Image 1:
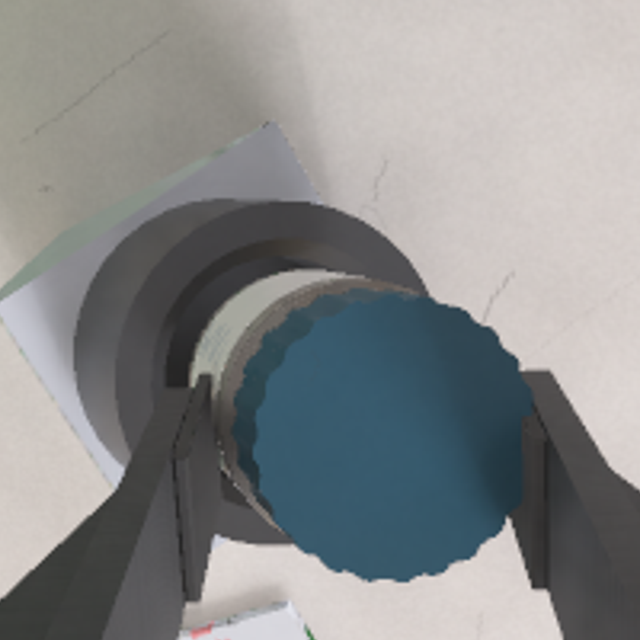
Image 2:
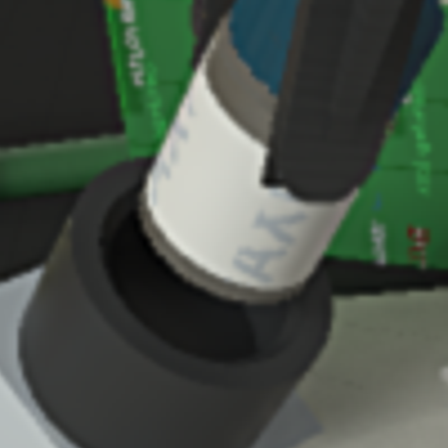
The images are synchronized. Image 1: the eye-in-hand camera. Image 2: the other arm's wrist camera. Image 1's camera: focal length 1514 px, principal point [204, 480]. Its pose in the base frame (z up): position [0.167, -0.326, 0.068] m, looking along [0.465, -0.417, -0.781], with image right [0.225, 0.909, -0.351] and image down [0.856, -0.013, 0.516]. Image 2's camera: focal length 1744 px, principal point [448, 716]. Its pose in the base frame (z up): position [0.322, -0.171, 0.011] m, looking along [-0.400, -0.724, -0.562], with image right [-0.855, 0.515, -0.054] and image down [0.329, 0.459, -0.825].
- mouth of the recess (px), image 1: [284, 377]
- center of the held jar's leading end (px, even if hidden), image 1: [299, 383]
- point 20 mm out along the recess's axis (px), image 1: [349, 402]
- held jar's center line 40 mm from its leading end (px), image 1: [388, 436]
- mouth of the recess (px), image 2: [206, 270]
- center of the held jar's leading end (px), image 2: [221, 245]
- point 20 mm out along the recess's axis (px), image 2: [264, 175]
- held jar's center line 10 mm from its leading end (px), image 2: [249, 189]
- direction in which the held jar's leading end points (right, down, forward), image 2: [-0.46, 0.53, 0.71]
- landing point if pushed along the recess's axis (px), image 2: [206, 269]
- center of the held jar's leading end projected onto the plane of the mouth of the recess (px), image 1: [283, 377]
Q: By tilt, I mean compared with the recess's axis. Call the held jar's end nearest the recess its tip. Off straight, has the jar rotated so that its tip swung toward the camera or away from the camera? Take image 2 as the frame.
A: Toward the camera
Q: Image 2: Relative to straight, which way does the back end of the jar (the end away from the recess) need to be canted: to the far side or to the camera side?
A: Camera side
